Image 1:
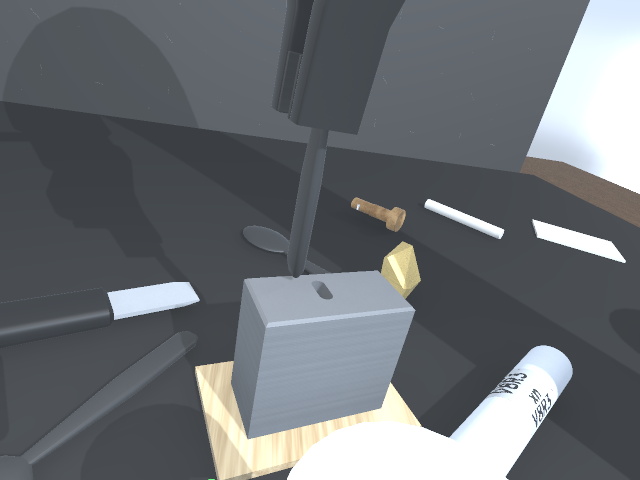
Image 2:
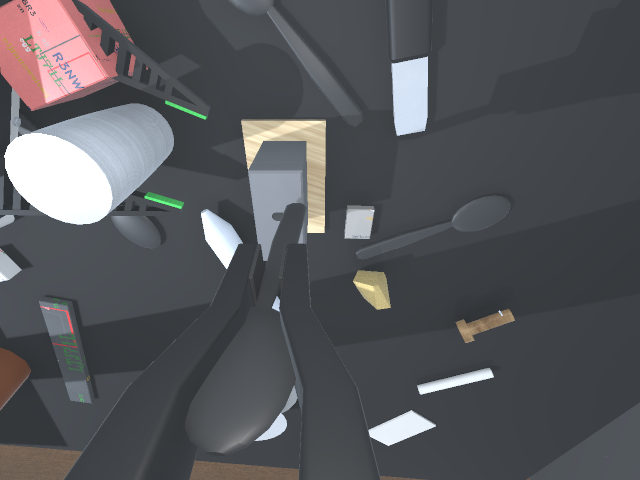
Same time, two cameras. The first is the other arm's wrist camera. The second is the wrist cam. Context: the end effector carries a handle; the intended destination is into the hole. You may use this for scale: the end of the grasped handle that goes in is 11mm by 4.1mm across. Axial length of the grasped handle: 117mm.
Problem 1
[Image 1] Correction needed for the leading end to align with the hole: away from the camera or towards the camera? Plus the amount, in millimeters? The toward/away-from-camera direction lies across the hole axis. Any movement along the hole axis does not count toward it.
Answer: towards, 3.4 mm
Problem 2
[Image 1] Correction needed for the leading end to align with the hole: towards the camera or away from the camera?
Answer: towards
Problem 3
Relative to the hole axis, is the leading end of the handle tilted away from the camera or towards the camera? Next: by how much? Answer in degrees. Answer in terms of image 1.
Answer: away, 5.1 deg
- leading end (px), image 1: [293, 272]
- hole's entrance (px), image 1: [322, 289]
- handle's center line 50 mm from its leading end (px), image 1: [317, 141]
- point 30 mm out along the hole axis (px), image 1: [338, 214]
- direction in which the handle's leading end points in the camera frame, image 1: [-0.18, 0.84, 0.51]
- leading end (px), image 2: [297, 205]
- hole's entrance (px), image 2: [283, 216]
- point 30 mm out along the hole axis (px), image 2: [276, 248]
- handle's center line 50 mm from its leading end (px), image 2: [279, 260]
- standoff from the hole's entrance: 2.7 mm
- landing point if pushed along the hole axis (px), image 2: [297, 202]
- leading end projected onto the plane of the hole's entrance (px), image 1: [292, 278]
